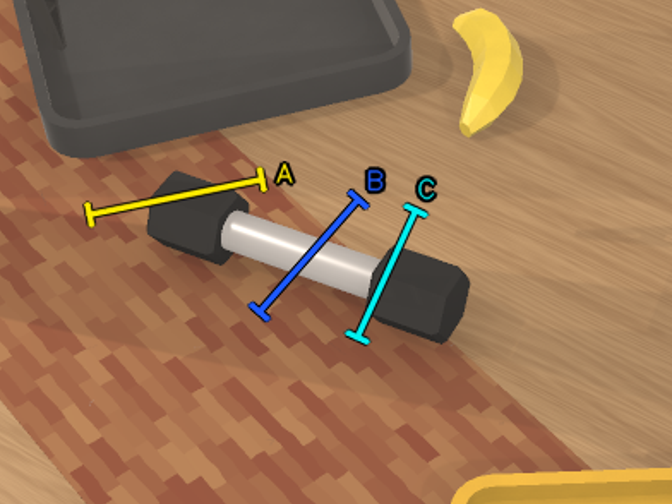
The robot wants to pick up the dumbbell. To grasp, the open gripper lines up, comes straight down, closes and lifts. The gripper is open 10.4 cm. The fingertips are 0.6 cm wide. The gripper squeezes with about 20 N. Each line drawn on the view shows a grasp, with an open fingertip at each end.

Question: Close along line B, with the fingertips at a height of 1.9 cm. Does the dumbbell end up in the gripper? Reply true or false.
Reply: true
